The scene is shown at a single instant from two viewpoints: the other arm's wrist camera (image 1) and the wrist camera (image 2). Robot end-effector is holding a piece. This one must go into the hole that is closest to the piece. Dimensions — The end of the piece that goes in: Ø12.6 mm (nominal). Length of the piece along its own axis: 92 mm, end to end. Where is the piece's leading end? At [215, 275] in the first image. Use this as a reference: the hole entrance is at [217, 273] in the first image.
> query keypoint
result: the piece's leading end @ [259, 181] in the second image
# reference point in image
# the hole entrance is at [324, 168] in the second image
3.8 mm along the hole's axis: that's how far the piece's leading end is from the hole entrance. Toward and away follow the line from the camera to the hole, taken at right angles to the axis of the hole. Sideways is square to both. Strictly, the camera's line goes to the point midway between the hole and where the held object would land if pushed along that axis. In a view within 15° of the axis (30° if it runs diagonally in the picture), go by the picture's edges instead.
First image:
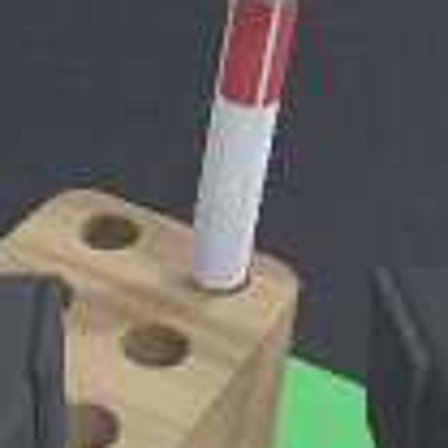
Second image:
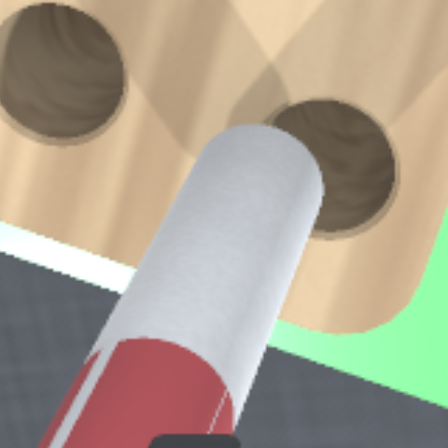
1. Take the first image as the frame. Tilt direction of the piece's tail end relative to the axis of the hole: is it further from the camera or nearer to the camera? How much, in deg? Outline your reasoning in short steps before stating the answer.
Tip at [215, 275]
50 mm back along its center line: [251, 71]
If it were straight, that would be at [238, 72]
The difference has a component of 2.6 px further from the camera
At about 2.41 px/mm, that's 2.6 / 2.41 = 1.1 mm
Its tail end leans asin(1.1 / 50) = 1° that way, so its tip points nearer to the camera
Final answer: Further, 1 deg
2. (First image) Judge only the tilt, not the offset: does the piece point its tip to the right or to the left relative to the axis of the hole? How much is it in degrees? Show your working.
Tip at [215, 275]
50 mm back along its center line: [251, 71]
If it were straight, that would be at [238, 72]
The difference has a component of 13.0 px to the right
At about 5.11 px/mm, that's 13.0 / 5.11 = 2.5 mm
Its tail end leans asin(2.5 / 50) = 3° that way, so its tip points to the left
Final answer: Left, 3 deg
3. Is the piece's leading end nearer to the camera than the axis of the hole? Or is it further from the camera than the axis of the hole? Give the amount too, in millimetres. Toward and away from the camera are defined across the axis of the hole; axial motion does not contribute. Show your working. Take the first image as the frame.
The first image: tip at [215, 275], hole at [217, 273]
The second image: tip at [259, 181], hole at [324, 168]
Let g be the gap along the axis, d the offset away from the first image's camera, and s the offset to the right in the first image
s ≈ -0.3 mm
In the first image it looks -0.4 mm out along the axis: 0.8 g + 0.61 d = -0.4
In the second image it looks -4.9 mm across the axis (right is positive): 0.84 d + 0.54 s = -4.9
Solving: g = 3.8 mm, d = -5.6 mm
Final answer: Nearer, 5.6 mm
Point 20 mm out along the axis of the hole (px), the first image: [225, 198]
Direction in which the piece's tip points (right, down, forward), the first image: [-0.11, 0.87, 0.48]
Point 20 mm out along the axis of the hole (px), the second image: [284, 244]
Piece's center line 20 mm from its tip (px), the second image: [218, 269]
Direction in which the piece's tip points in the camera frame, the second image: [0.10, -0.42, 0.90]
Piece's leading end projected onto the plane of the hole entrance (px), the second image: [268, 167]
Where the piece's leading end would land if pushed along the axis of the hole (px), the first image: [213, 289]
